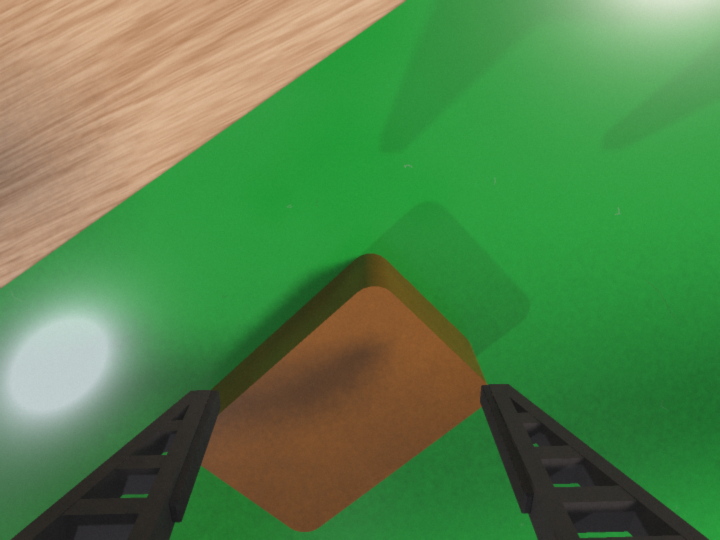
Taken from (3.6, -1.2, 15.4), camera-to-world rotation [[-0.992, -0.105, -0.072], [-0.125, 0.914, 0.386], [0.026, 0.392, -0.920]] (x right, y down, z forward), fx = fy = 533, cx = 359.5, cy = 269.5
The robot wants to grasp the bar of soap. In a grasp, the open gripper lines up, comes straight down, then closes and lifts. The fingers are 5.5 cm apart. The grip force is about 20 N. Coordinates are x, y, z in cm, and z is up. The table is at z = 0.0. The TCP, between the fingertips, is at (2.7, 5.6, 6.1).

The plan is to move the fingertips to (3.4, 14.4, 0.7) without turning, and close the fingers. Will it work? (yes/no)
no

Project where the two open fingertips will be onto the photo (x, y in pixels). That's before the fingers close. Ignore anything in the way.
(226, 503) and (376, 499)

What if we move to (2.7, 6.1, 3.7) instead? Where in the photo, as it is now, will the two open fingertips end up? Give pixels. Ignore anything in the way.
(239, 358) and (454, 354)

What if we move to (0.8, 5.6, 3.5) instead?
(317, 344) and (529, 340)

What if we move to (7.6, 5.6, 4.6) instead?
(15, 340) and (257, 336)

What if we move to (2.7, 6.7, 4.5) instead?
(232, 397) and (455, 393)

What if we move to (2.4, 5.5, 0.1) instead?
(269, 281) and (444, 278)

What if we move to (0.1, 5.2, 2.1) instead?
(344, 309) and (538, 306)
